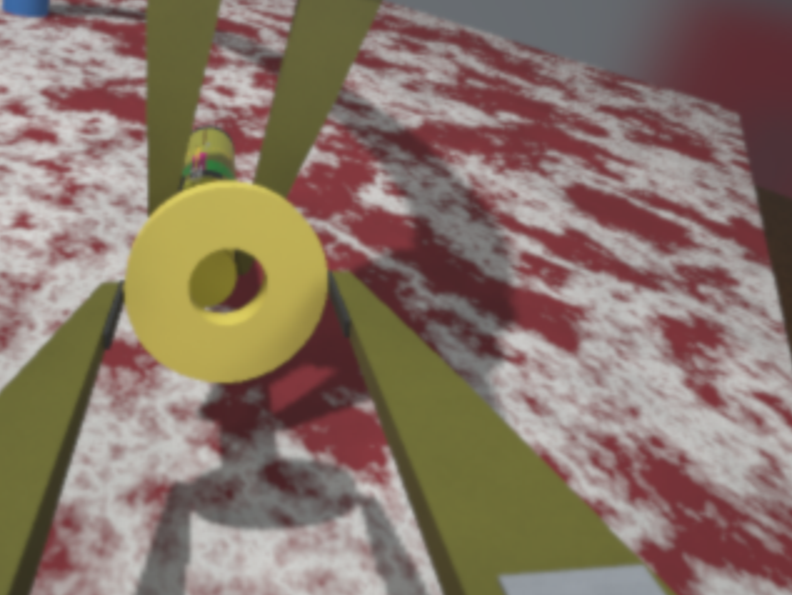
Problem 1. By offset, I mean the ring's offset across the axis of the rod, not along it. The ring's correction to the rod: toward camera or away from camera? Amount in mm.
Away from camera, 2.0 mm.
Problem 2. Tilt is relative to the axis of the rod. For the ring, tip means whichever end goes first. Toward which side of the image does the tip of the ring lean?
Left
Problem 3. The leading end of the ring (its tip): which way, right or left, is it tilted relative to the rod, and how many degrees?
Left, 5°
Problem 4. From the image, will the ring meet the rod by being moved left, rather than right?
Yes
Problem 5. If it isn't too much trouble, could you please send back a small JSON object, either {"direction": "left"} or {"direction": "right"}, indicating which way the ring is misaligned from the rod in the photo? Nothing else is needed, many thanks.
{"direction": "right"}
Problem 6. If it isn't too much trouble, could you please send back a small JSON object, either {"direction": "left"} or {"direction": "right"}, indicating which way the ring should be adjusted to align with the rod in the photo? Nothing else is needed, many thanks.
{"direction": "left"}
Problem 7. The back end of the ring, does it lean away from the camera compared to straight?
No
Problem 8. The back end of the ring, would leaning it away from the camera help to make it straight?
Yes
